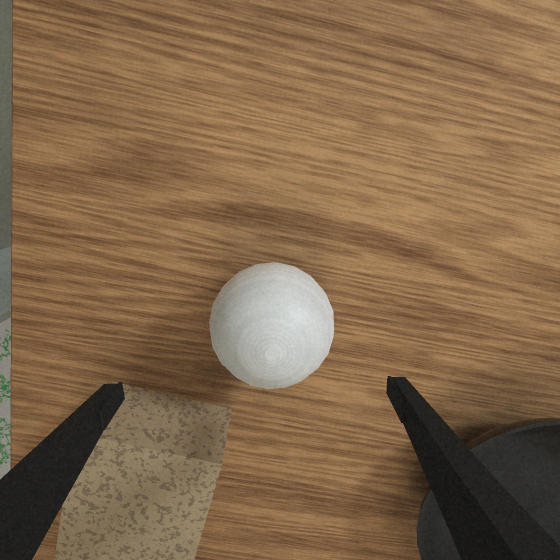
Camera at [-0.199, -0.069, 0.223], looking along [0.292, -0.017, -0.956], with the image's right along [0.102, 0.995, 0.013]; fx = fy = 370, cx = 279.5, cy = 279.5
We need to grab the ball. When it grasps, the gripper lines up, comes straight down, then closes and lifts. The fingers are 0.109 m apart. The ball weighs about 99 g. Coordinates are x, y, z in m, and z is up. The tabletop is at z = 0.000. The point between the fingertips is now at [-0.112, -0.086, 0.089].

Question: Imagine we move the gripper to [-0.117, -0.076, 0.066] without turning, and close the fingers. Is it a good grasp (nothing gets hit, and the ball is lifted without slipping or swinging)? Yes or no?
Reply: No

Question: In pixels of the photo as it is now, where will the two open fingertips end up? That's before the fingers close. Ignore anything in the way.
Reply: [162, 352] and [394, 346]

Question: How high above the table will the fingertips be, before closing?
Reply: 0.066 m

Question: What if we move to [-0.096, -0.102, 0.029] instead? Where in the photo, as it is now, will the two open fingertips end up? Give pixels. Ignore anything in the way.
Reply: [144, 357] and [331, 353]

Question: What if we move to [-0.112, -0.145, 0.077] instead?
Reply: [4, 387] and [247, 381]

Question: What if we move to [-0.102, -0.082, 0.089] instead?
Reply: [139, 410] and [397, 404]

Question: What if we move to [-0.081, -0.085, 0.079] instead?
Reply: [150, 436] and [385, 430]

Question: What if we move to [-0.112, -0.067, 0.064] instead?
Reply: [183, 356] and [411, 351]

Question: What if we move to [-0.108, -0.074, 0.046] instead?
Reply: [181, 347] and [387, 342]

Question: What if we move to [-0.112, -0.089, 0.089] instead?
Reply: [118, 390] and [380, 384]
